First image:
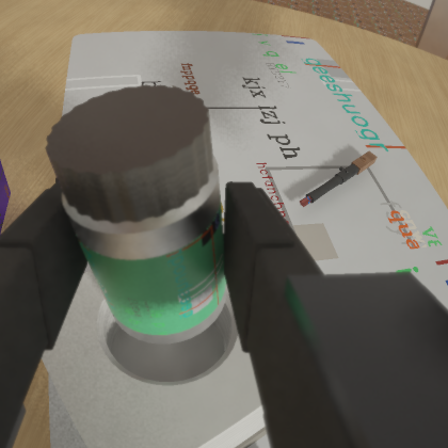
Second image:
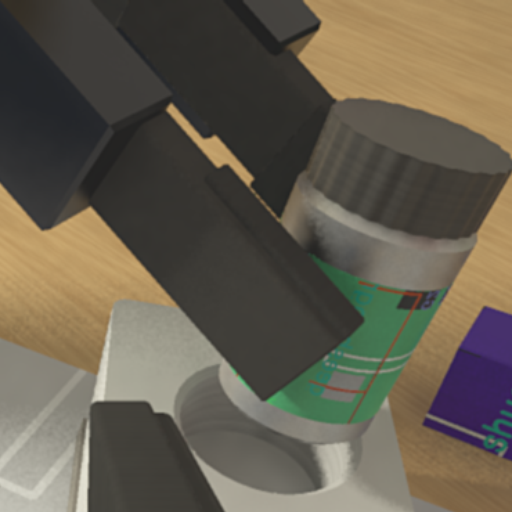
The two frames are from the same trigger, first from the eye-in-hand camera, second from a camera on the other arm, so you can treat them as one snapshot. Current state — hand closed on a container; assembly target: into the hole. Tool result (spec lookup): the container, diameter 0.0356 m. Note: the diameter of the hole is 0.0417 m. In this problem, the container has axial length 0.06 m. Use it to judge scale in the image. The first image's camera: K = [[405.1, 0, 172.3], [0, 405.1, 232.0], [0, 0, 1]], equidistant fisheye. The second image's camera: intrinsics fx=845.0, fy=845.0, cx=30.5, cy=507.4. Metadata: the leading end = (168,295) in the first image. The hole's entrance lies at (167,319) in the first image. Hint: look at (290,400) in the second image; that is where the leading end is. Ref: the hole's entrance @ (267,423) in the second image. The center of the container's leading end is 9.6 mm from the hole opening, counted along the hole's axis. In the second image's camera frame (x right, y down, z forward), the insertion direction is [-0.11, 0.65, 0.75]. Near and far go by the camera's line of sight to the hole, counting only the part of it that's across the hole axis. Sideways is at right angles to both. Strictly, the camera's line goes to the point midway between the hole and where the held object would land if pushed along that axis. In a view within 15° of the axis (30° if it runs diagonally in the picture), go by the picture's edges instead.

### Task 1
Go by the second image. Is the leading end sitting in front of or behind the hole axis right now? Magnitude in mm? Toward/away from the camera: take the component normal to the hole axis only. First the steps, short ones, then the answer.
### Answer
The second image: leading end at (290,400), hole at (267,423)
The first image: leading end at (168,295), hole at (167,319)
Let g be the gap along the axis, d the offset away from the second image's camera, and s the offset to the right in the second image
s ≈ 2.6 mm
In the second image it looks 6.8 mm out along the axis: 0.78 g + 0.63 d - 0.01 s = 6.8
In the first image it looks 0.3 mm across the axis (right is positive): -0.98 d - 0.21 s = 0.3
Solving: g = 9.4 mm, d = -0.9 mm
Answer: 0.9 mm in front
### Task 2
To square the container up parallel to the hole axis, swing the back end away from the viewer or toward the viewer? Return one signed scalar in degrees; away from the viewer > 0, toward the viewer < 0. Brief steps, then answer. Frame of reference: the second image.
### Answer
Leading end at (290,400)
50 mm back along its center line: (395,188)
If it were straight, that would be at (382,199)
The difference has a component of 16.0 px away from the viewer
At about 2.42 px/mm, that's 16.0 / 2.42 = 6.6 mm
Its back end leans asin(6.6 / 50) = 8° that way, so its leading end points toward the viewer
Answer: -8
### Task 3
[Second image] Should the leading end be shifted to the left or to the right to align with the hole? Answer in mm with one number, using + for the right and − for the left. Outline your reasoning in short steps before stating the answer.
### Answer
Leading end at (290,400), hole at (267,423)
Gap along the axis ≈ 9.6 mm
Pushed straight in, it lands at (277,430)
Its miss has a component of 11.3 px to the right
Scale that way ≈ 4.29 px/mm
Offset = 11.3 / 4.29 = 2.6 mm
Answer: -2.6
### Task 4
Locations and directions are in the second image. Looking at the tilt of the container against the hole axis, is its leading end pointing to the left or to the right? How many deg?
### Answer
2 deg left
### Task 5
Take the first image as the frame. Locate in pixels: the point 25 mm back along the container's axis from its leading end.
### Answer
(154,240)
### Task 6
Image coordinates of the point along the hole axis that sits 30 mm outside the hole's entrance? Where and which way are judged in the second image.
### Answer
(312,321)
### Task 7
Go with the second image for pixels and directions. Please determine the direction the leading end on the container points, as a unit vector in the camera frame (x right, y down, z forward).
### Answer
[-0.19, 0.72, 0.67]
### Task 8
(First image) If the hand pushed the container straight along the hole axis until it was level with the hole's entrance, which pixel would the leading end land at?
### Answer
(168,312)
